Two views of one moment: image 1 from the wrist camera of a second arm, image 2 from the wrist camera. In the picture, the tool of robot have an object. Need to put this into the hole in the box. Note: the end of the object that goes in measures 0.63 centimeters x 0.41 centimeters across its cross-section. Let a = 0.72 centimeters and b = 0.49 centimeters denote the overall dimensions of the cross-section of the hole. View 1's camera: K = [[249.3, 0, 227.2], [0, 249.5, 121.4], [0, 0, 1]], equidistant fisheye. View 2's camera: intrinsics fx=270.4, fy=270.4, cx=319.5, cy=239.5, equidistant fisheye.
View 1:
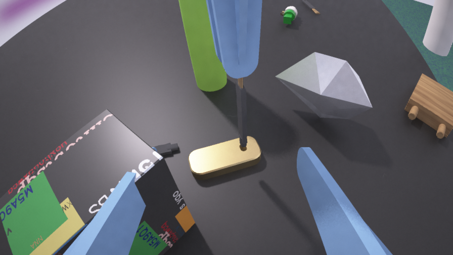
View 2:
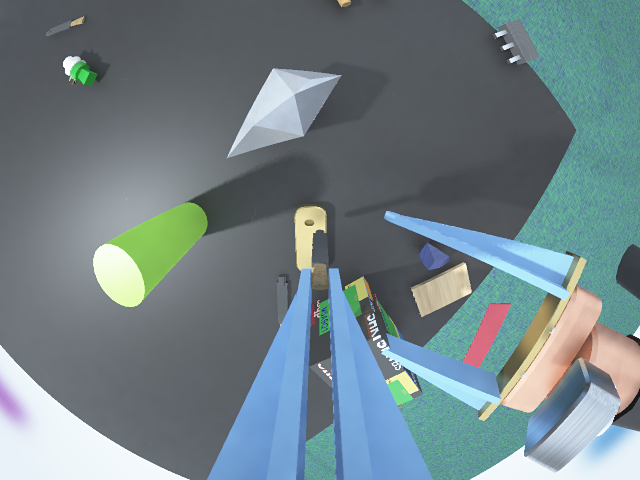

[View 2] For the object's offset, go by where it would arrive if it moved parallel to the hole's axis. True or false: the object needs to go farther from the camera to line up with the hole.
False
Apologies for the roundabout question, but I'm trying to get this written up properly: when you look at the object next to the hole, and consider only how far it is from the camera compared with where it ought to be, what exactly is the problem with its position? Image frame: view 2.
It's too far from the camera
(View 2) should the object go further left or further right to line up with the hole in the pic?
further left
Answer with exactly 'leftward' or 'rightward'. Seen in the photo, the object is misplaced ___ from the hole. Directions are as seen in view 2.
rightward
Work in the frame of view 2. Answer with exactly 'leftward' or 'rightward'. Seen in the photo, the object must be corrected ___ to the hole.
leftward
